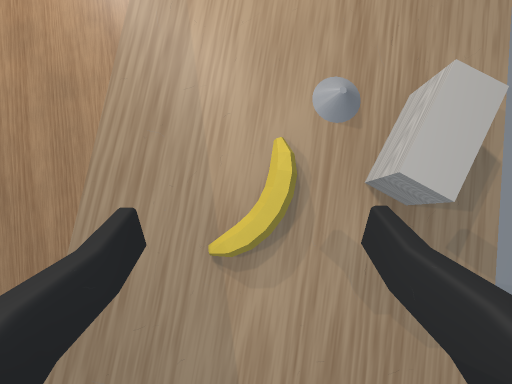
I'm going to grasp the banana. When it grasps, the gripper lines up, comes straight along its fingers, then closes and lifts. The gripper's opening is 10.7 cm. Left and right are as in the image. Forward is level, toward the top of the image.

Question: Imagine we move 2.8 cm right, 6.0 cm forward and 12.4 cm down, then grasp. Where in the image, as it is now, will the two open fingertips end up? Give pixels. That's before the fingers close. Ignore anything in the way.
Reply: [229, 163] and [333, 162]

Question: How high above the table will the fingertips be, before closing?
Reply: 1.1 cm

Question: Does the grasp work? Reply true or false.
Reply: true

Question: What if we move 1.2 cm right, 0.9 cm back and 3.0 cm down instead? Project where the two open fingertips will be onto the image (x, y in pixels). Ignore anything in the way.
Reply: [185, 241] and [363, 239]

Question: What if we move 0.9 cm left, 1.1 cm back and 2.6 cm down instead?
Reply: [145, 244] and [329, 243]
